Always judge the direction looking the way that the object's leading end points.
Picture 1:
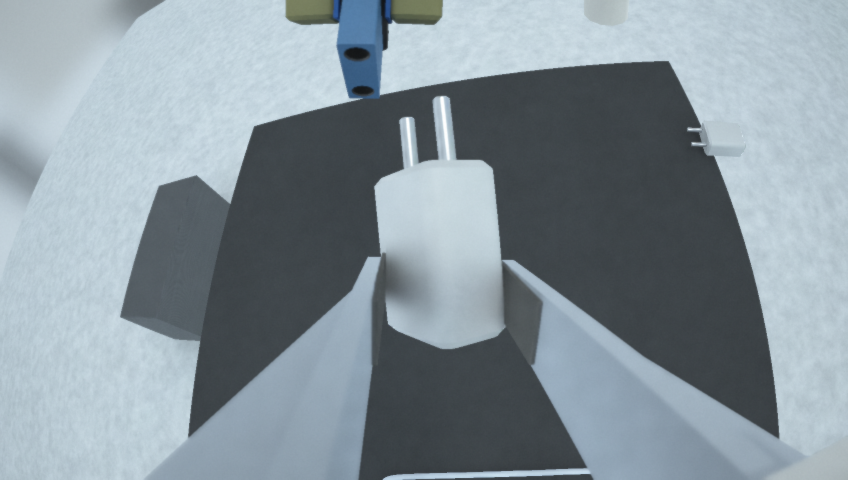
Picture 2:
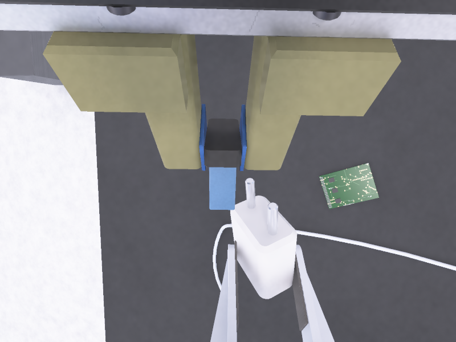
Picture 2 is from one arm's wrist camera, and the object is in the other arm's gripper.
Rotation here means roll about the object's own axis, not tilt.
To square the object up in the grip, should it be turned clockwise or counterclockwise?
Counterclockwise
